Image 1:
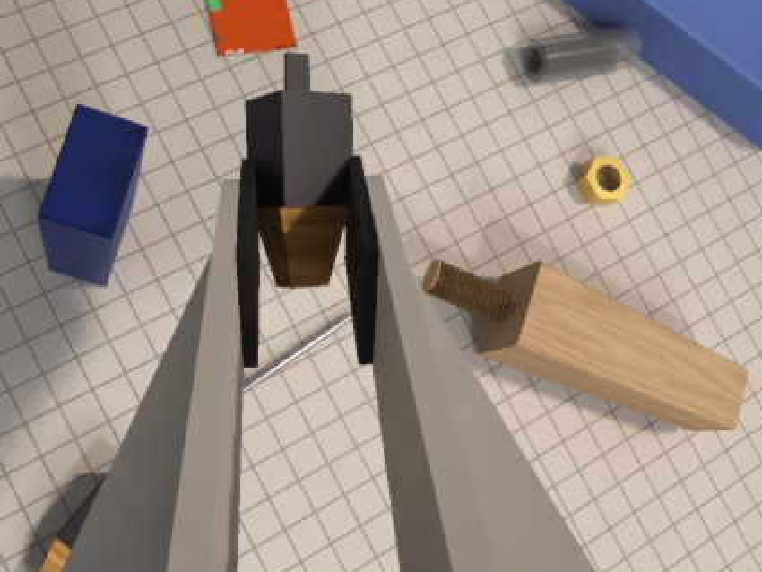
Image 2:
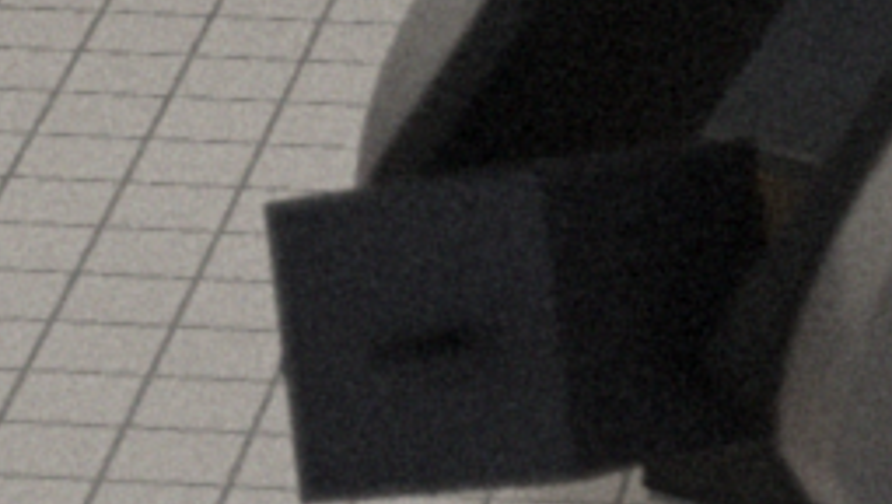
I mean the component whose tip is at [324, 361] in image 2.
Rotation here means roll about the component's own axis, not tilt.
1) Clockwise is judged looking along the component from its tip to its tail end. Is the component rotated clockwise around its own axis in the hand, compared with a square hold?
no

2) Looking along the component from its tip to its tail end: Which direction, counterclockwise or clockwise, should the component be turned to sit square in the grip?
clockwise

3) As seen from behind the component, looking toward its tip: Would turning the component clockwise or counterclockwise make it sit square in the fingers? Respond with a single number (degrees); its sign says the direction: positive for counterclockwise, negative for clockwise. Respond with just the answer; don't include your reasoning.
29.9

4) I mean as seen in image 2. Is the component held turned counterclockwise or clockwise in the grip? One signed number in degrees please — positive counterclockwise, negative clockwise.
29.9
